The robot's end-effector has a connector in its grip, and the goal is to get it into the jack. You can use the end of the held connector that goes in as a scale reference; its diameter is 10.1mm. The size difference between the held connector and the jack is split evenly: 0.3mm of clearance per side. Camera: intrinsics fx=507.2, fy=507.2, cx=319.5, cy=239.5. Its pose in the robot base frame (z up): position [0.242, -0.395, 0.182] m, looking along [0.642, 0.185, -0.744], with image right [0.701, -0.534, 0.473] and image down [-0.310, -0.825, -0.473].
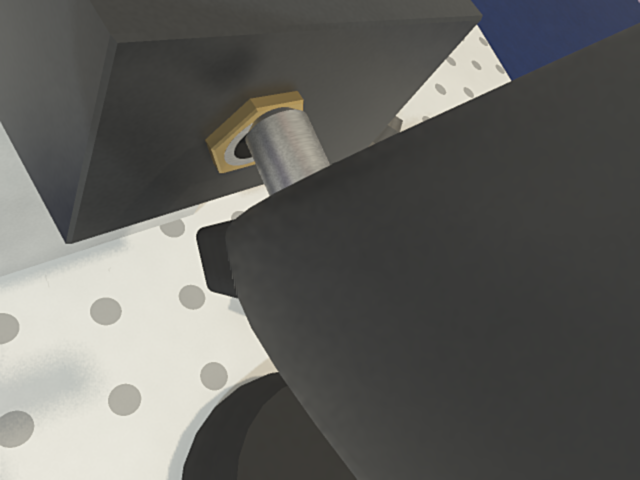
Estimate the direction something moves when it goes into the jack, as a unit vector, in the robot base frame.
[0.00, 1.00, 0.00]
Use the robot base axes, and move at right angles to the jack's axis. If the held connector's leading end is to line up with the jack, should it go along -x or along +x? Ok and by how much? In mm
+x, 4.4 mm
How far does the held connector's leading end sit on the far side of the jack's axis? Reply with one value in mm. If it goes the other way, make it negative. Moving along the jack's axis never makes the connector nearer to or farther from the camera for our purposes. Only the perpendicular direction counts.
-10.0
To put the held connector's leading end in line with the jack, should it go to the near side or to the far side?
far side
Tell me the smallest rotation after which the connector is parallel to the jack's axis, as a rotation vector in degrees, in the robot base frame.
[-6, 0, 6]
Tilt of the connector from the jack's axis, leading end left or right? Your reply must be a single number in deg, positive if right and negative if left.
9
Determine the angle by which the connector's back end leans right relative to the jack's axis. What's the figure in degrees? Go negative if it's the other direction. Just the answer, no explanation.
-9
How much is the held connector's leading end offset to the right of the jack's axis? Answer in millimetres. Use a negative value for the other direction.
3.3
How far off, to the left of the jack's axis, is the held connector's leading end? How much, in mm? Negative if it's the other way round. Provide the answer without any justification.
-3.3
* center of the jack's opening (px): (261, 139)
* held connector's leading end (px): (272, 120)
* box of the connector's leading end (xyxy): [251, 106, 294, 132]
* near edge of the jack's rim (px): (253, 128)
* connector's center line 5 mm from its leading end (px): (285, 148)
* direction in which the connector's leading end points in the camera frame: [-0.40, -0.90, 0.17]
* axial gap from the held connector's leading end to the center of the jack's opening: 2.9 mm
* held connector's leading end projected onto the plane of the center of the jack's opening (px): (263, 105)
